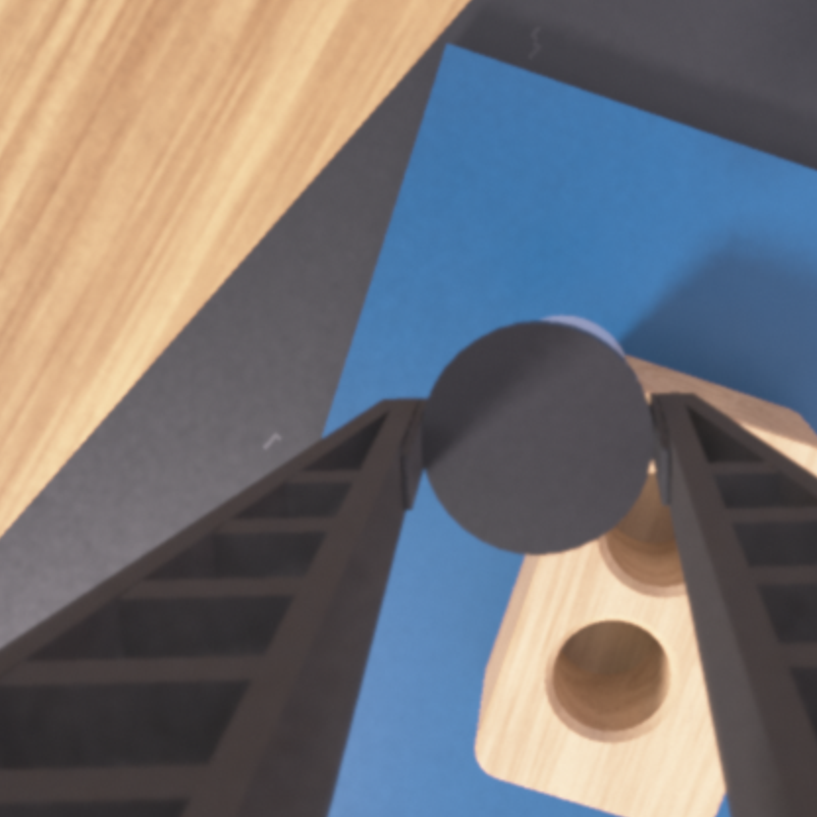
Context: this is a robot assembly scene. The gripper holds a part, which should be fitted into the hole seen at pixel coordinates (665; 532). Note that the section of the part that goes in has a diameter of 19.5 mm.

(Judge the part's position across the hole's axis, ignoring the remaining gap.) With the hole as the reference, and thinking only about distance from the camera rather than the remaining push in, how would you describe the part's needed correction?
Further from the camera
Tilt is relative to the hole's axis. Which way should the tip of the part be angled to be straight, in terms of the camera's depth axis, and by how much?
Toward the camera, 7°
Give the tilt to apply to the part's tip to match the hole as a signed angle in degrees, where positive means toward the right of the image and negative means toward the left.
-2°
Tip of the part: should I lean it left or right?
Left.
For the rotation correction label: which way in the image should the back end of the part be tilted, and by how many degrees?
Right, 2°
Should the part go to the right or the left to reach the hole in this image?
The right
